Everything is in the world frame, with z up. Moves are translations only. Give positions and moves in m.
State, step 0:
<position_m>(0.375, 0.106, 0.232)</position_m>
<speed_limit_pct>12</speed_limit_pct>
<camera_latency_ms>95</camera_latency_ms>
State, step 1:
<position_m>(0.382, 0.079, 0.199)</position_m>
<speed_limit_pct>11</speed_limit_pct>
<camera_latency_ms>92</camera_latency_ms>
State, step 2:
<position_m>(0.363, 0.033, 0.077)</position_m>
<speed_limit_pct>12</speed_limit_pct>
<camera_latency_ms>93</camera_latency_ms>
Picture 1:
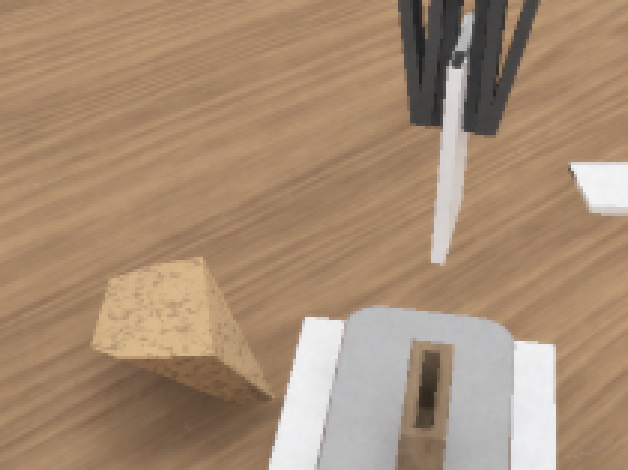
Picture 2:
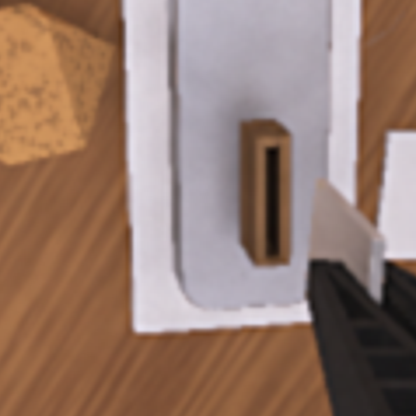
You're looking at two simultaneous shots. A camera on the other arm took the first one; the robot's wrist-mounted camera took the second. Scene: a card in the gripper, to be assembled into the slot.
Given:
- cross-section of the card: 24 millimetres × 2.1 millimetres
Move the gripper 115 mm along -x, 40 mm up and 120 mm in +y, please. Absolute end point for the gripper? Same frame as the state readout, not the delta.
(0.248, 0.153, 0.117)

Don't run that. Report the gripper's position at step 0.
(0.375, 0.106, 0.232)

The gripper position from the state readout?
(0.363, 0.033, 0.077)
